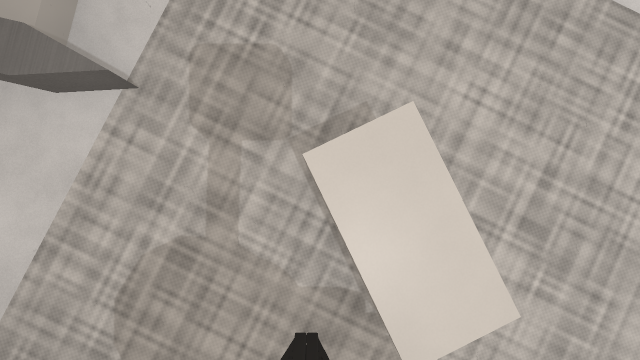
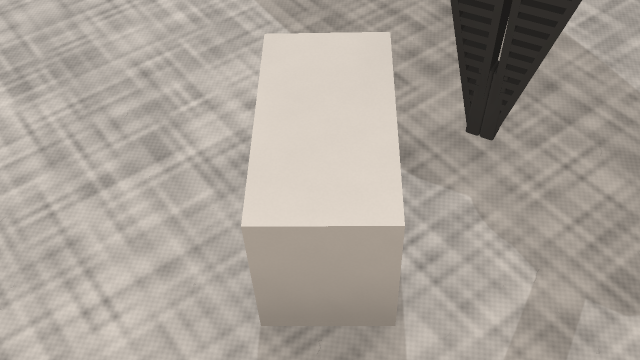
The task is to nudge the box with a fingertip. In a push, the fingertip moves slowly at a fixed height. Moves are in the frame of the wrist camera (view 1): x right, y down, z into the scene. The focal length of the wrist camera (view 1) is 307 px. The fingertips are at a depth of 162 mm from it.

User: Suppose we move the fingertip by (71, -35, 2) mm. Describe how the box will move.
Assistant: It slides, and turns counterclockwise by about 40° (seen from above).
